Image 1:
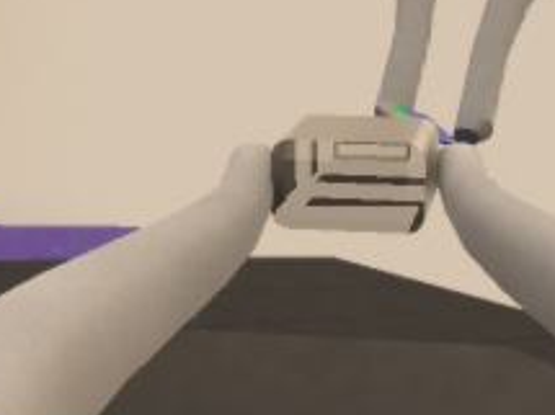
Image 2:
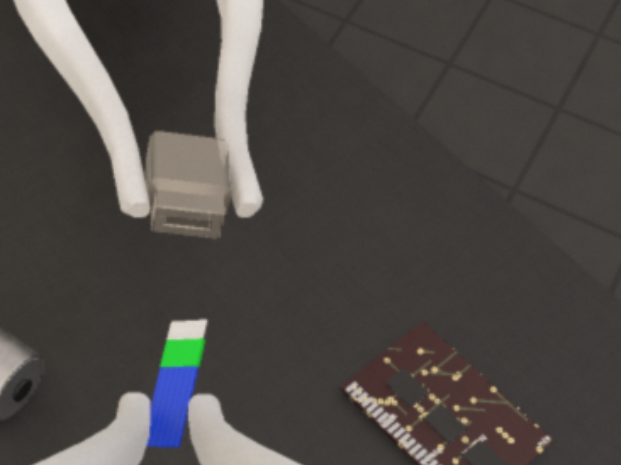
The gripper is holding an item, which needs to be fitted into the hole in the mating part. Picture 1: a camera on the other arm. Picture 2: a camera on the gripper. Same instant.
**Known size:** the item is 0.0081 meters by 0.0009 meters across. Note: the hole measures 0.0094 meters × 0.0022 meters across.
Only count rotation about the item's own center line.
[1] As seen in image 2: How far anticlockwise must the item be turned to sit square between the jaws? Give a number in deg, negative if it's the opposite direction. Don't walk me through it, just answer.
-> -30
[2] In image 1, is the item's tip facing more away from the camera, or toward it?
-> Toward
